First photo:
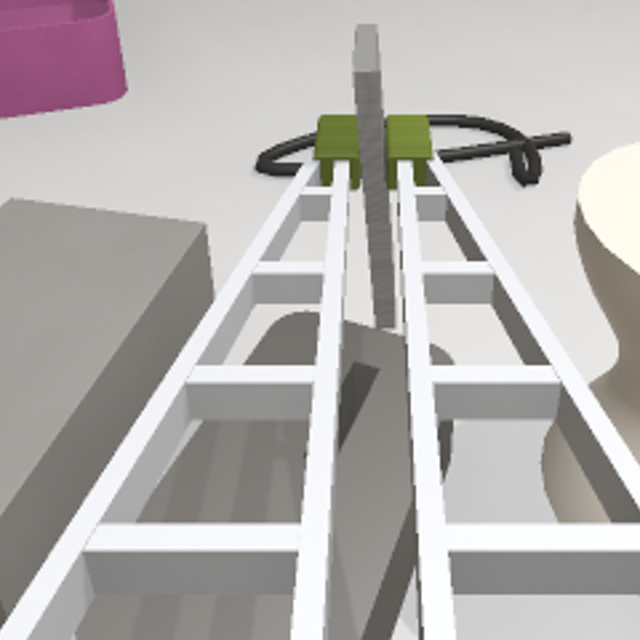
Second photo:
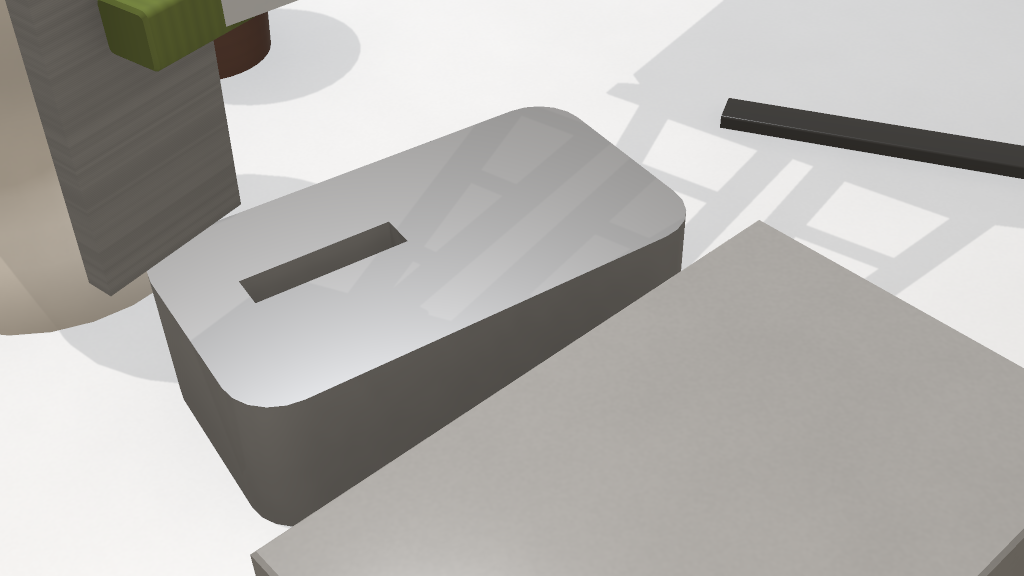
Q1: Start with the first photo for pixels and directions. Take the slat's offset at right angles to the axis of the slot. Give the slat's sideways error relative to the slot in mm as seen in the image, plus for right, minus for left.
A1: +9.5 mm
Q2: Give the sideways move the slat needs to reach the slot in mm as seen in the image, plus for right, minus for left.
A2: -9.5 mm
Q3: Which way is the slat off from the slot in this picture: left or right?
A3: right
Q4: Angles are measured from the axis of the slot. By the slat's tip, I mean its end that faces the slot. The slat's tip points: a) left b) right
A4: b
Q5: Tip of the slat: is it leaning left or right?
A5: Right.
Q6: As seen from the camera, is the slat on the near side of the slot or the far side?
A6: far
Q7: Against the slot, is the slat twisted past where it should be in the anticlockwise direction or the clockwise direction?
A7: anticlockwise
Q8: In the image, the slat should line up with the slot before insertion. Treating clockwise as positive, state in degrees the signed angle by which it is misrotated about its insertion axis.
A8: -21°
